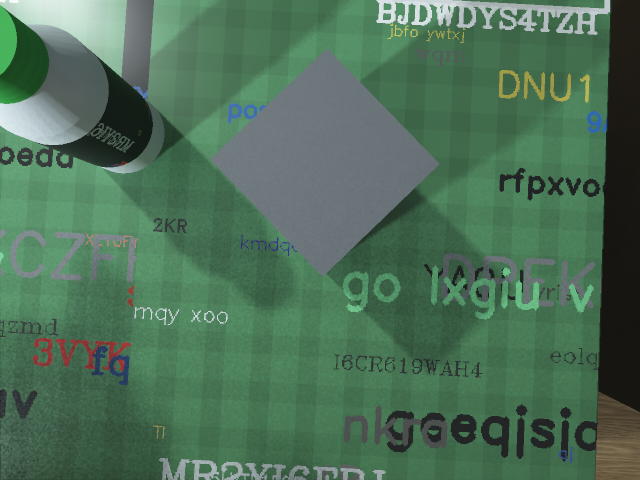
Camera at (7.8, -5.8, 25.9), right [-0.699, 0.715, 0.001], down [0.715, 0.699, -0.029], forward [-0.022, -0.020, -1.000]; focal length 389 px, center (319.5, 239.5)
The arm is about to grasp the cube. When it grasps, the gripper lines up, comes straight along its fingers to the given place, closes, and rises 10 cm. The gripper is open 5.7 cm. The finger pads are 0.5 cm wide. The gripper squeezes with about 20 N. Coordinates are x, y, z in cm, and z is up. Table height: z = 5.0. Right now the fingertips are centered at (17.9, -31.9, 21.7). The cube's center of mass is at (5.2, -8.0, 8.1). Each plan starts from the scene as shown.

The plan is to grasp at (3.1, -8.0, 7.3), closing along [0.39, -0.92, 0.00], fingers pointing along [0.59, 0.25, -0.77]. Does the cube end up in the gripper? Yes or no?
No

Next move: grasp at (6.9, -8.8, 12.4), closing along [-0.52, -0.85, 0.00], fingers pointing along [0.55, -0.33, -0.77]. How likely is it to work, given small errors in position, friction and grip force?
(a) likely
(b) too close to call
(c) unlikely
c
